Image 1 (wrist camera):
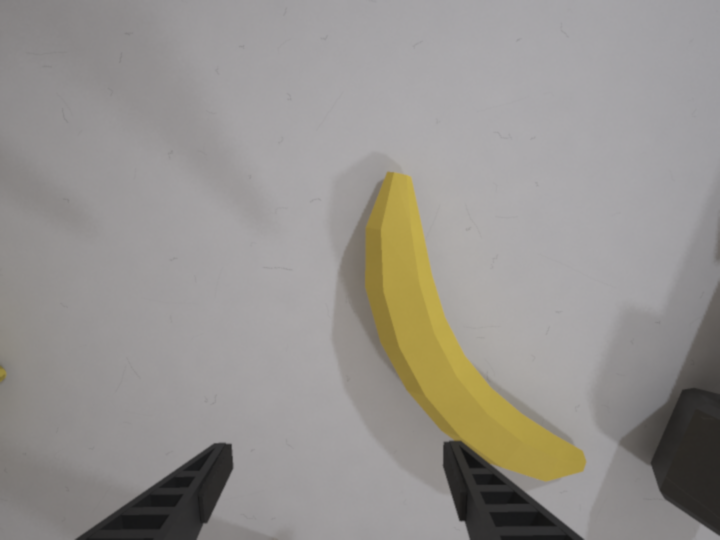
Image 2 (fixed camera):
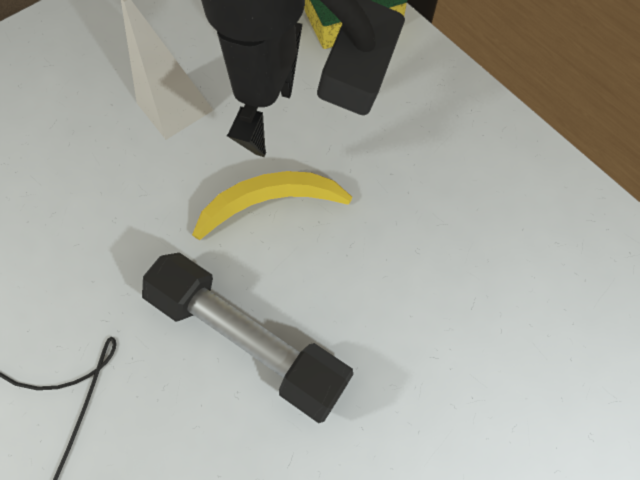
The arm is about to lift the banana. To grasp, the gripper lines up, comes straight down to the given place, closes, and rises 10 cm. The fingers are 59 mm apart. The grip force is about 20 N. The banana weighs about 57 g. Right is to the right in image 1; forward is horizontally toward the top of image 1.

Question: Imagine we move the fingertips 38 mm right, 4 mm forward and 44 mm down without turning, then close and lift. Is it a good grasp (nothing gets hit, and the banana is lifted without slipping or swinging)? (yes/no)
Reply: no

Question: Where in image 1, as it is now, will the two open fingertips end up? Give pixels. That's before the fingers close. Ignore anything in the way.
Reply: (365, 373) and (518, 371)

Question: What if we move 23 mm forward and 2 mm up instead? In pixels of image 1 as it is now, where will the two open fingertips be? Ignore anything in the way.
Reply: (227, 382) and (448, 380)

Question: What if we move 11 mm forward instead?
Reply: (230, 418) and (444, 416)

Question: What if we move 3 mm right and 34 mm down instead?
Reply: (270, 396) and (432, 395)

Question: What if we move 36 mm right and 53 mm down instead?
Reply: (360, 373) and (504, 371)

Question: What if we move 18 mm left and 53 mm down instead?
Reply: (231, 373) and (374, 372)

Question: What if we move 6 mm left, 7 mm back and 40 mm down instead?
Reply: (252, 404) and (406, 402)
